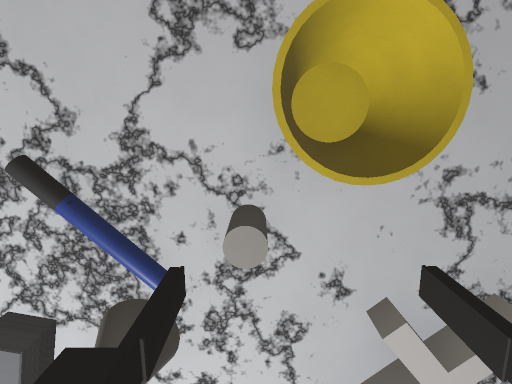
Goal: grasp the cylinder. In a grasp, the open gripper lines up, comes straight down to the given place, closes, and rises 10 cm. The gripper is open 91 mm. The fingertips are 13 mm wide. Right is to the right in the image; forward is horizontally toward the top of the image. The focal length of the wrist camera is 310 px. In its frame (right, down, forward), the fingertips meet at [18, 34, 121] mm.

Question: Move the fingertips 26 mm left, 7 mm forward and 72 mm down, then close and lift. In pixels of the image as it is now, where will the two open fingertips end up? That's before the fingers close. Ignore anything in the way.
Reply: [169, 214] and [318, 213]

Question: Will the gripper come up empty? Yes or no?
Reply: Yes

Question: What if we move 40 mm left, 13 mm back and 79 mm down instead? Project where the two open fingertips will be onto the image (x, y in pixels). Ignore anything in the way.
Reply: [153, 241] and [293, 241]

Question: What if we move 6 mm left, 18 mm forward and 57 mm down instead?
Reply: [197, 203] and [360, 202]

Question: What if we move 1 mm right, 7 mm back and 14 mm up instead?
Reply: [179, 317] and [440, 317]
